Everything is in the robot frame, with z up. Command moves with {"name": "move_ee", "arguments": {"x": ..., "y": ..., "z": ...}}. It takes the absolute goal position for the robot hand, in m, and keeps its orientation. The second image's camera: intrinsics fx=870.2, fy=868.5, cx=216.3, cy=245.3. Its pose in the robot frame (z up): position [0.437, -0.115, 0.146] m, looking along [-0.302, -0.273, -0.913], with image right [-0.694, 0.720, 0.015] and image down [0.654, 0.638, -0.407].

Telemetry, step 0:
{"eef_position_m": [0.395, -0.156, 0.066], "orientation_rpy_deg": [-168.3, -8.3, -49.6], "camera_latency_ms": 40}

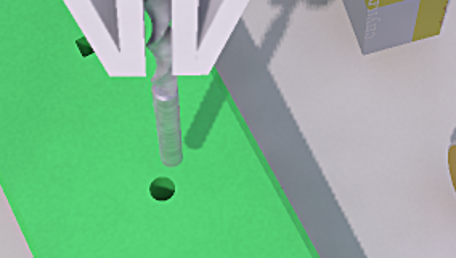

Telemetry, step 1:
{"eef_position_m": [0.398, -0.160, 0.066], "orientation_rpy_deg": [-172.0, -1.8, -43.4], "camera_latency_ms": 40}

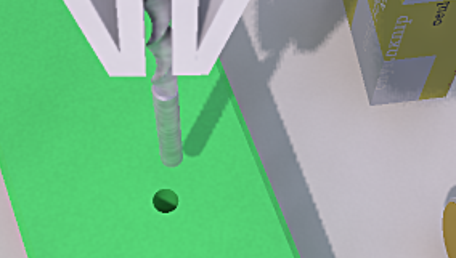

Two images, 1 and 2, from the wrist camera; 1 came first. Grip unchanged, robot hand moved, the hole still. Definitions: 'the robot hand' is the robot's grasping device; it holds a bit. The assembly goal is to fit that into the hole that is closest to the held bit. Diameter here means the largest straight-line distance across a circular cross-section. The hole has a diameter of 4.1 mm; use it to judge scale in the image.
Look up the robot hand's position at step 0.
[0.395, -0.156, 0.066]
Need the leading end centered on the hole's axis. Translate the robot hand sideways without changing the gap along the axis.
{"name": "move_ee", "arguments": {"x": 0.401, "y": -0.158, "z": 0.066}}
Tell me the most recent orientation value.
[-172.0, -1.8, -43.4]
